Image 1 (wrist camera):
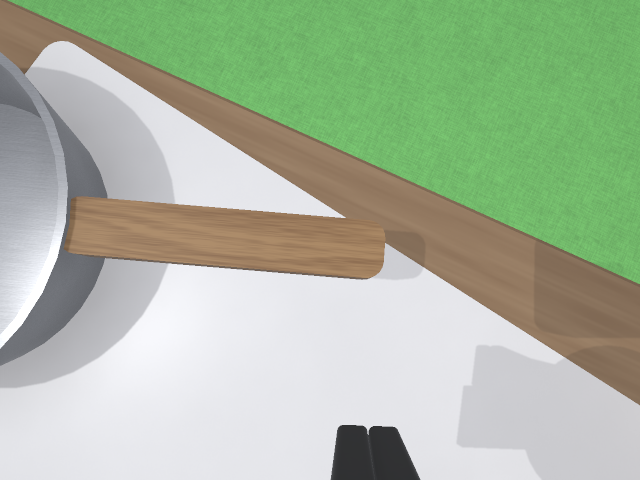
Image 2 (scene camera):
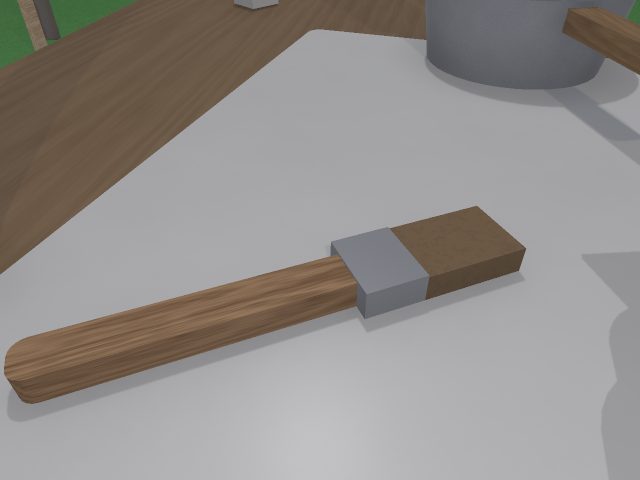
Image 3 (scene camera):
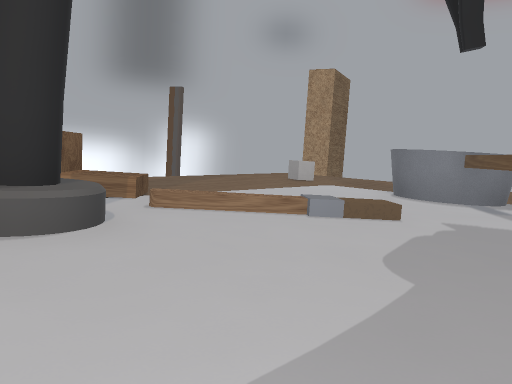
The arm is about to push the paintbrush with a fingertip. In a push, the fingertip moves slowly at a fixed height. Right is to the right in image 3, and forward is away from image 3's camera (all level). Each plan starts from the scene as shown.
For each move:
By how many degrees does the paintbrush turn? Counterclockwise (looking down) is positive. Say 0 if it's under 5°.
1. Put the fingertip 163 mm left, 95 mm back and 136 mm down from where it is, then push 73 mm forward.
-28
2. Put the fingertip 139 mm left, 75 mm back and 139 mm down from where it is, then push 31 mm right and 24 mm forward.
9
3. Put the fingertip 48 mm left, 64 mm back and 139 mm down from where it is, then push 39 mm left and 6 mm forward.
0
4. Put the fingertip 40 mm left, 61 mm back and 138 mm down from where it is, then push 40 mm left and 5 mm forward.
0
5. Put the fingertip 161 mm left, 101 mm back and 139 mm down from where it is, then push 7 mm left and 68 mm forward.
-21
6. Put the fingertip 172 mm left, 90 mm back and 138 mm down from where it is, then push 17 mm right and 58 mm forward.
-20
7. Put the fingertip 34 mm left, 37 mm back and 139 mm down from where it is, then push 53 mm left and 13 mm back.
0
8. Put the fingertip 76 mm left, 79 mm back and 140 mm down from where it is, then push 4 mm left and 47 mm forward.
16
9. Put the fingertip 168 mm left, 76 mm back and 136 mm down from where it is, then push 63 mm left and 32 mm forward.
-12
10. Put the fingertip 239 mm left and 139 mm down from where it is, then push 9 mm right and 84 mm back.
20
